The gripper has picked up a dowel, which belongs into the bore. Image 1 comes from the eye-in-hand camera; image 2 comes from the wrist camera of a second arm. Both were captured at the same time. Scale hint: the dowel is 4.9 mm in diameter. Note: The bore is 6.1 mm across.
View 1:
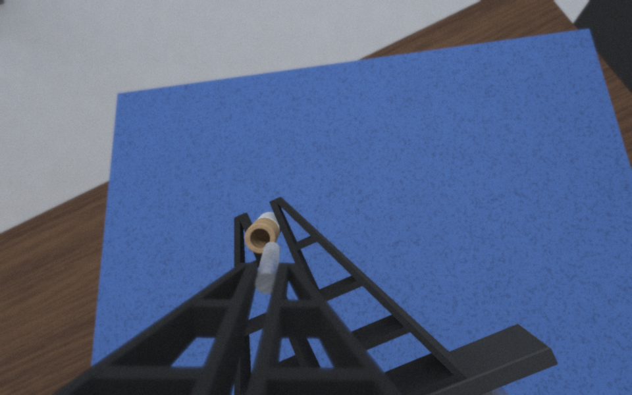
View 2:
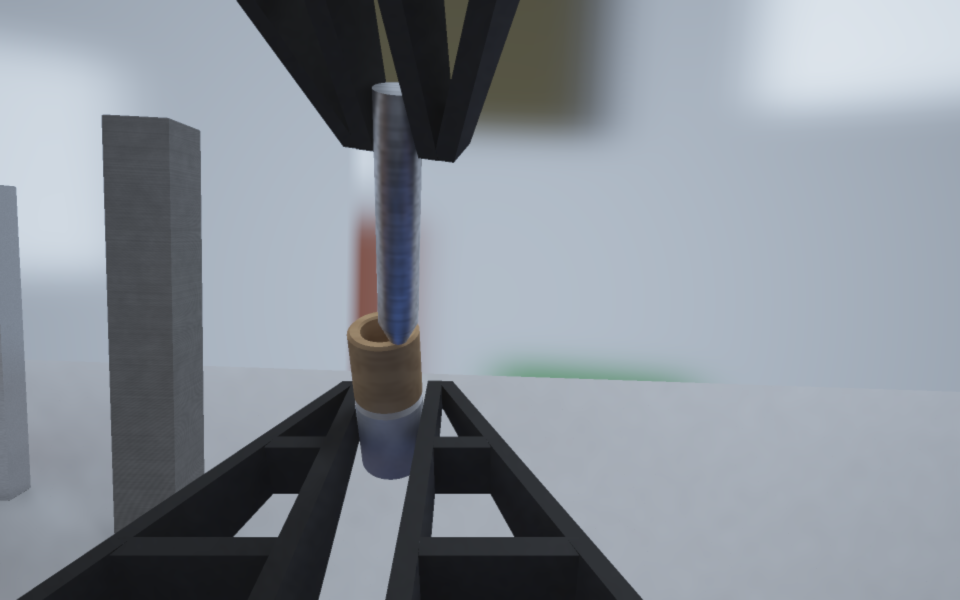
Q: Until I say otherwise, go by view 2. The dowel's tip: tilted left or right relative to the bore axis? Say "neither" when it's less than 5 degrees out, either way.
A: neither
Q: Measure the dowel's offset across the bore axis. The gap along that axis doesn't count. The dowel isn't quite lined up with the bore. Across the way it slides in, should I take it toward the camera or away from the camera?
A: away
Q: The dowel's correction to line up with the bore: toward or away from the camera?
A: Away
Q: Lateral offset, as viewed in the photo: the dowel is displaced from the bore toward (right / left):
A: Right
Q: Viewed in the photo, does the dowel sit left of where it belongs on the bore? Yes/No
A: No
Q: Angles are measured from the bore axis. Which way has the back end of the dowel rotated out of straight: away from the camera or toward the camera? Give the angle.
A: Toward the camera, 4.0°
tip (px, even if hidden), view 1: [272, 247]
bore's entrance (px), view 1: [259, 238]
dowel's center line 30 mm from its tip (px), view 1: [266, 283]
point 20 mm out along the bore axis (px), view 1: [247, 256]
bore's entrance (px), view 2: [383, 328]
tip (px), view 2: [398, 339]
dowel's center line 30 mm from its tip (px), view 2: [397, 92]
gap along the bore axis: 0.1 cm
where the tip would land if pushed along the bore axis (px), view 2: [398, 344]
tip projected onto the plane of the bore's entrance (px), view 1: [272, 246]
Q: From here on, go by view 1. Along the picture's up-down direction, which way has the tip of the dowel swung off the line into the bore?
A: Upward
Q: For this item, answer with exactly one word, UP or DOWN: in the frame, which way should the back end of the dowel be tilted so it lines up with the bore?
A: UP
